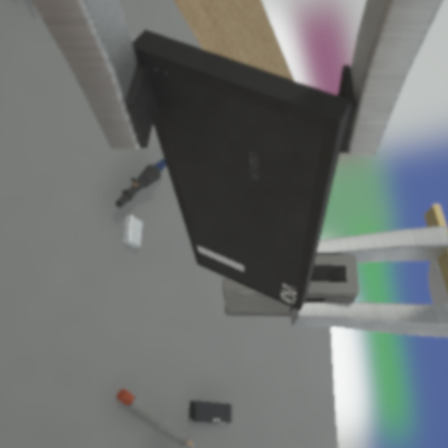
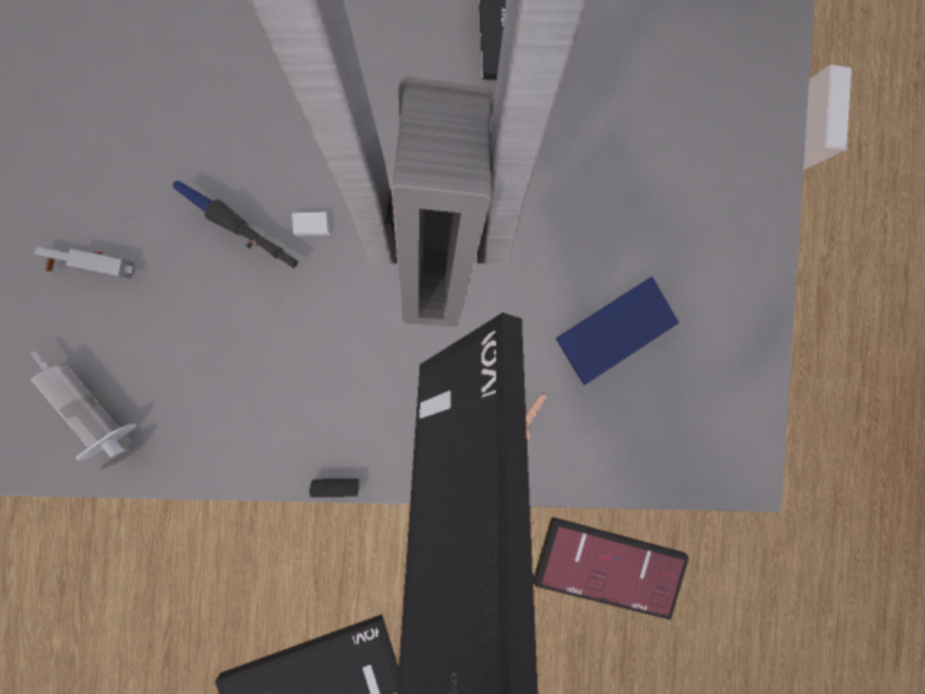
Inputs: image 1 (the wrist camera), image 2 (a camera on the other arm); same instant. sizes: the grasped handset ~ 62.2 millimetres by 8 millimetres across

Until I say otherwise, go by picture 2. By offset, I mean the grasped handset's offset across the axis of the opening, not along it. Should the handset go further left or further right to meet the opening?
left

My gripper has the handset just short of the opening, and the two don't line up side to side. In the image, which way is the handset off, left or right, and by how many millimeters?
Right, 11.2 mm

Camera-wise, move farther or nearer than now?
Nearer

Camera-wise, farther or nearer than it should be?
Farther

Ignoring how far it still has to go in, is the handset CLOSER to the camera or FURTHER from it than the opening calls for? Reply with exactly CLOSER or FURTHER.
FURTHER

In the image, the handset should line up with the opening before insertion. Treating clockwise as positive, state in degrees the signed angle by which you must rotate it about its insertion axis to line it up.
-25°

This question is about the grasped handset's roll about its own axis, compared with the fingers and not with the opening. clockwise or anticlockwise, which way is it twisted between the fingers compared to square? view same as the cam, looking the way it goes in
clockwise
